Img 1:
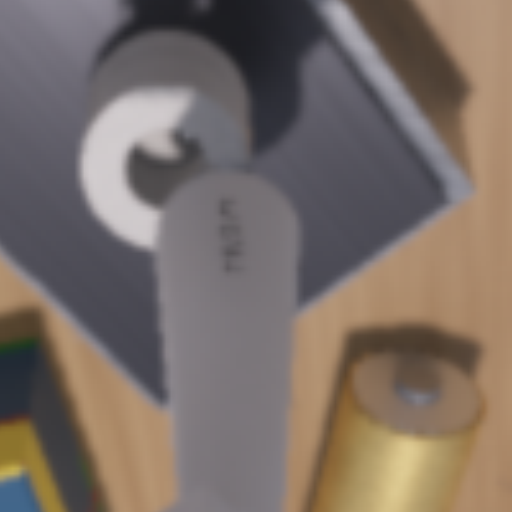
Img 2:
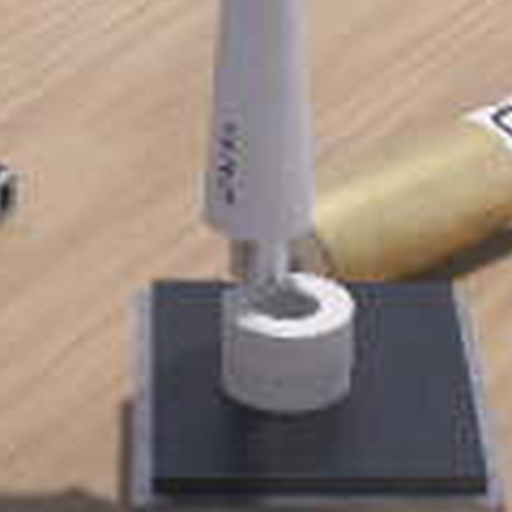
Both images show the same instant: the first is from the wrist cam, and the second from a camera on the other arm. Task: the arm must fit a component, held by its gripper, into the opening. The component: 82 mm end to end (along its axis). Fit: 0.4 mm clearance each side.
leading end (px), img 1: (226,195)
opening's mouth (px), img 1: (166,171)
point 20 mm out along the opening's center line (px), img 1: (162,331)
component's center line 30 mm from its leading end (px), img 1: (230,454)
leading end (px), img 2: (257,273)
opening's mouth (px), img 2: (287,304)
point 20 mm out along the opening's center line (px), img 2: (291,110)
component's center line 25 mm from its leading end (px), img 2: (260,27)
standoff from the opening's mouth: 1.3 mm
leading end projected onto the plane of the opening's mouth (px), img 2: (257,285)
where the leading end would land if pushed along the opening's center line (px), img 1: (226,186)

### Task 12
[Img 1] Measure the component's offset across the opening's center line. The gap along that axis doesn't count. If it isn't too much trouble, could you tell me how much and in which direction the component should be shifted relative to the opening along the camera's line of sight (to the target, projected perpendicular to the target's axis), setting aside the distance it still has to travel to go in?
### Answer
1.1 mm toward the camera

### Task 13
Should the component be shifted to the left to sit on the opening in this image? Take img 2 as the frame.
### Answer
No

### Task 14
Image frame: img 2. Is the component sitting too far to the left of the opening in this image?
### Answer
Yes
